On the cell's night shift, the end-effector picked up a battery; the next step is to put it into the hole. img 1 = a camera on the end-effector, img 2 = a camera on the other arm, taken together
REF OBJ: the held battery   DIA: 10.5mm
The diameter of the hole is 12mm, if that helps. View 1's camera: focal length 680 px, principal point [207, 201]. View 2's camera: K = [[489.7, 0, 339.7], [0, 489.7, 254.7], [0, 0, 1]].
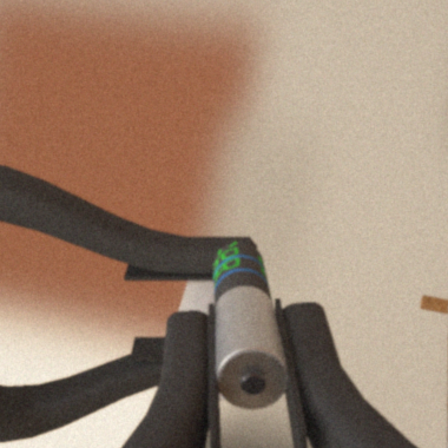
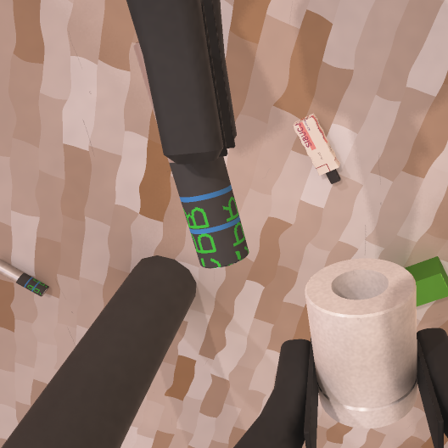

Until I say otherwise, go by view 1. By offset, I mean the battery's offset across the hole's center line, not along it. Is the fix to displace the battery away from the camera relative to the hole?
Yes

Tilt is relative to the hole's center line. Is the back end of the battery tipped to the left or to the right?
right

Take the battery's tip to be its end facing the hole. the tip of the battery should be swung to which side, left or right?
right

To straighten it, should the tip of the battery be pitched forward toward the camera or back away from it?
The tip should be pitched forward toward the camera.

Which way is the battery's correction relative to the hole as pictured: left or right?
Left

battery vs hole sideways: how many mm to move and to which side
1.1 mm, left
